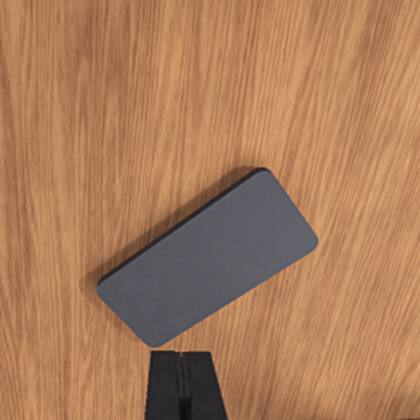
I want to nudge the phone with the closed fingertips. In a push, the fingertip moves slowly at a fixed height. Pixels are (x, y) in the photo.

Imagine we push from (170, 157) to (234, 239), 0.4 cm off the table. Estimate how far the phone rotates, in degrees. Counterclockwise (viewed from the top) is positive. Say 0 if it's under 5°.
-24

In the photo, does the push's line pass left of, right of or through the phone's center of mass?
Right of it

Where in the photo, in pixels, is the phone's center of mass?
(203, 264)

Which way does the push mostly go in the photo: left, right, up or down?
down
